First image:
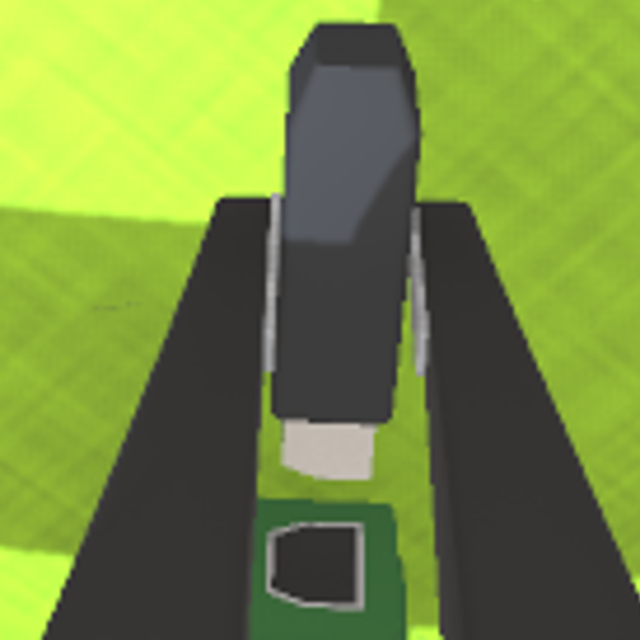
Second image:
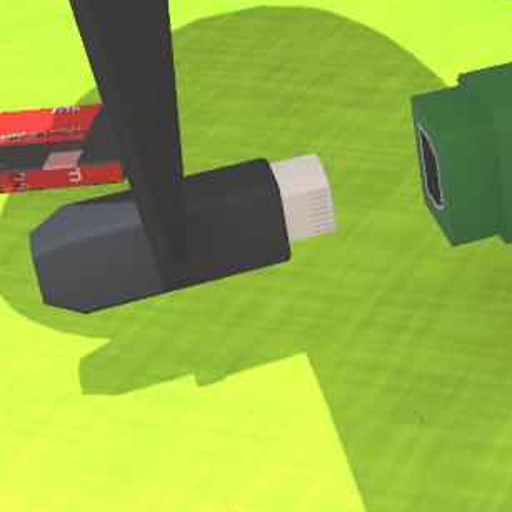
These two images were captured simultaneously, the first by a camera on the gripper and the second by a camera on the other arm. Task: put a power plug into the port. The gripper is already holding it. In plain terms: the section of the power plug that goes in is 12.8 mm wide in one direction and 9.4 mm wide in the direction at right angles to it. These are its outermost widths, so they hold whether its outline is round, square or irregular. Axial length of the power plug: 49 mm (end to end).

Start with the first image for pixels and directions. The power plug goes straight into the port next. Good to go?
Yes. It's lined up and straight, so guide it straight in.
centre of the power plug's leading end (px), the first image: (325, 442)
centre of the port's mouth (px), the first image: (315, 563)
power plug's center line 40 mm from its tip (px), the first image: (350, 129)
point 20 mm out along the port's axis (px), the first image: (326, 434)
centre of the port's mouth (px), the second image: (431, 170)
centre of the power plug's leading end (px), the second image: (327, 195)
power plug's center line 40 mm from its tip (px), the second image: (94, 254)
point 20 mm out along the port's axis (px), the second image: (322, 198)
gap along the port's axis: 19.1 mm
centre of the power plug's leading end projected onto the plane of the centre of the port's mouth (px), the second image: (431, 169)
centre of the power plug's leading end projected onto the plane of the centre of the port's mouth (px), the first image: (315, 565)
